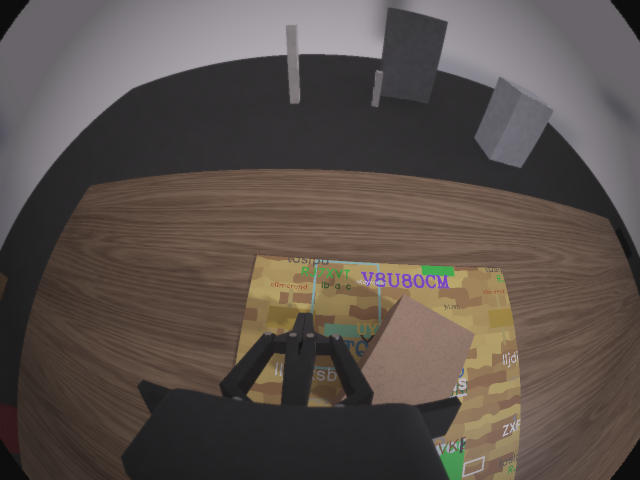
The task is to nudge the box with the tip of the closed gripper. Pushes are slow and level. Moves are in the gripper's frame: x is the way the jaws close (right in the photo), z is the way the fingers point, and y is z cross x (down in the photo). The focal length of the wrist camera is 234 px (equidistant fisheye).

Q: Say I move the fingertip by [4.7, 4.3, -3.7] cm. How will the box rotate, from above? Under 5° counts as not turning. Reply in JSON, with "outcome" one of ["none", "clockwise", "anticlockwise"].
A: {"outcome": "anticlockwise"}

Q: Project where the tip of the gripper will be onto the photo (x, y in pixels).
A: [371, 391]
